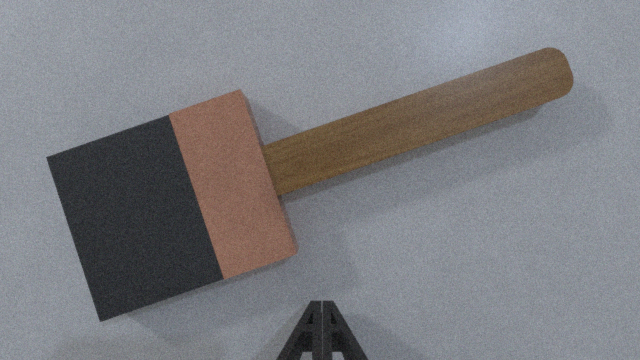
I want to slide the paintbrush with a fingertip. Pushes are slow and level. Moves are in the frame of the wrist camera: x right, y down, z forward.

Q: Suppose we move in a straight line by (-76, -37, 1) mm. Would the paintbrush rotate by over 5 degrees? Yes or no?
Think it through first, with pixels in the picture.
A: The push goes from (322, 306) to (113, 203).
In the picture, it goes mostly left.
The center of mass is at (262, 175).
The push's line passes below the center of mass.
Pushing left, below the center of mass, turns it clockwise.
Answer: Yes

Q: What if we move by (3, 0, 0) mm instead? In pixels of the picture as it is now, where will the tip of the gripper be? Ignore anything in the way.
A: (331, 306)

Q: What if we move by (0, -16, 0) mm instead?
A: (322, 260)
